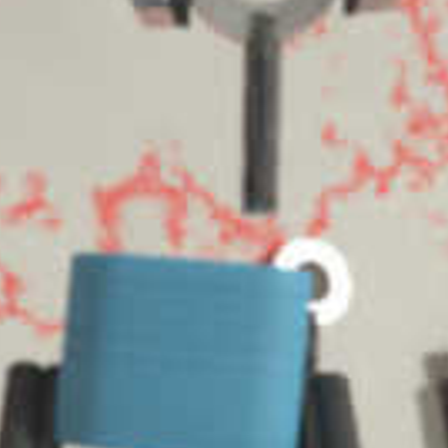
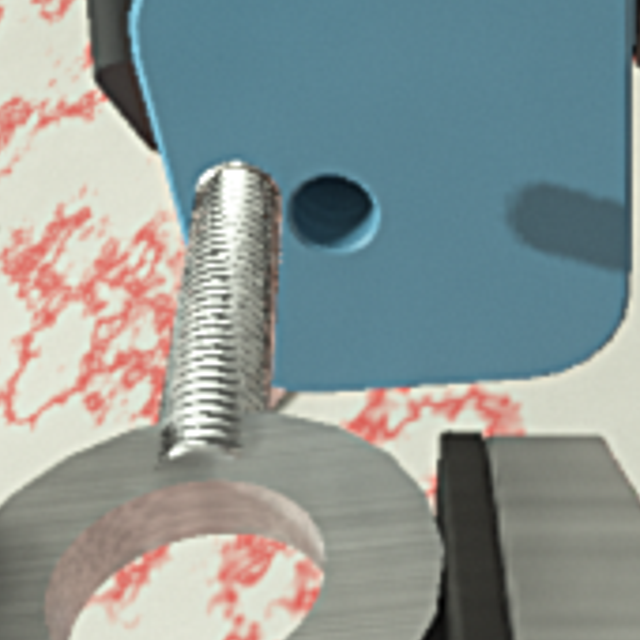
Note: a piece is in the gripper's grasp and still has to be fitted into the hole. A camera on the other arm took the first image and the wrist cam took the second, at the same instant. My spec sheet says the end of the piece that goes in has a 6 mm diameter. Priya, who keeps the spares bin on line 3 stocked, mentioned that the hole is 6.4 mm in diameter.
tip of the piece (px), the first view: (259, 214)
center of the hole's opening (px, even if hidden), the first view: (219, 275)
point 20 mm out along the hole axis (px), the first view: (231, 149)
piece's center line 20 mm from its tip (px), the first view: (262, 78)
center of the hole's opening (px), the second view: (332, 215)
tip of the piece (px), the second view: (239, 200)
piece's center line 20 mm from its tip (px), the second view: (218, 381)
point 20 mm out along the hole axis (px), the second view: (309, 387)
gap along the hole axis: 9 mm
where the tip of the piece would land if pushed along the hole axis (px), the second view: (254, 132)
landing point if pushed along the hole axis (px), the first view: (253, 273)

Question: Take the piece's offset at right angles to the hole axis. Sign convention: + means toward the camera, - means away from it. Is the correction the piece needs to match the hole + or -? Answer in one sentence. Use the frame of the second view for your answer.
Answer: The correction is -.

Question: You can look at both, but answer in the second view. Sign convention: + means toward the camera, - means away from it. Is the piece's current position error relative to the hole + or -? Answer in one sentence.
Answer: The error is +.

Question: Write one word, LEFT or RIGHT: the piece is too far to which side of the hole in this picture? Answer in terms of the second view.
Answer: LEFT

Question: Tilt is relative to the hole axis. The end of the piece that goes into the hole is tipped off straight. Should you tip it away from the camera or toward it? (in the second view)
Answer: toward

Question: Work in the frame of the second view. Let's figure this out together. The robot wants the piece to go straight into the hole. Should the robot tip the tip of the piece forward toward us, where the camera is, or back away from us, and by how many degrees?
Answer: Forward toward us, 4 degrees.

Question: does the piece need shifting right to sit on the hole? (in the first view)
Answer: no

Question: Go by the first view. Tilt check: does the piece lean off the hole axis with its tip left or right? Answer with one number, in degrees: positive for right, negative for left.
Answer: 4
